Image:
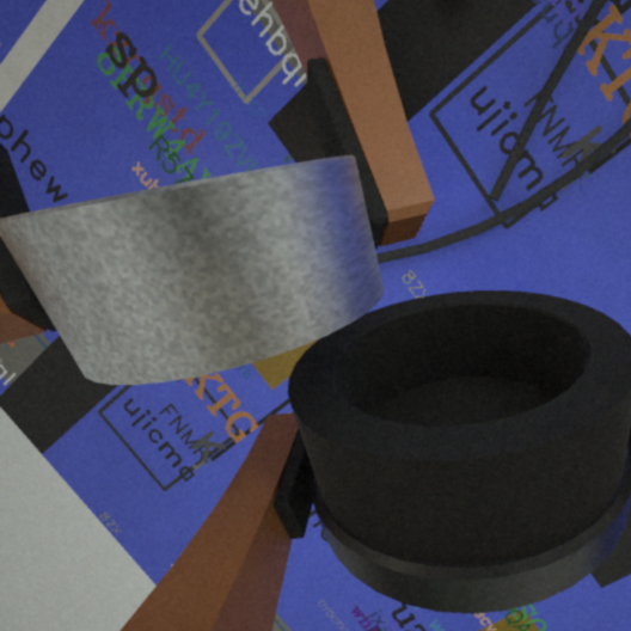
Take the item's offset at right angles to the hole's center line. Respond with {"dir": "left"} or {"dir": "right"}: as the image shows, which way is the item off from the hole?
{"dir": "left"}
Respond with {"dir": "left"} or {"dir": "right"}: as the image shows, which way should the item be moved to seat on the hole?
{"dir": "right"}
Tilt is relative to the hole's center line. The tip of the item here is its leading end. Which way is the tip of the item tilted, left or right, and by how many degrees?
Right, 2 degrees
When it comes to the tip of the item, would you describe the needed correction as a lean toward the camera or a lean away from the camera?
Away
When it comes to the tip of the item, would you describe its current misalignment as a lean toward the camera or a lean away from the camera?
Toward
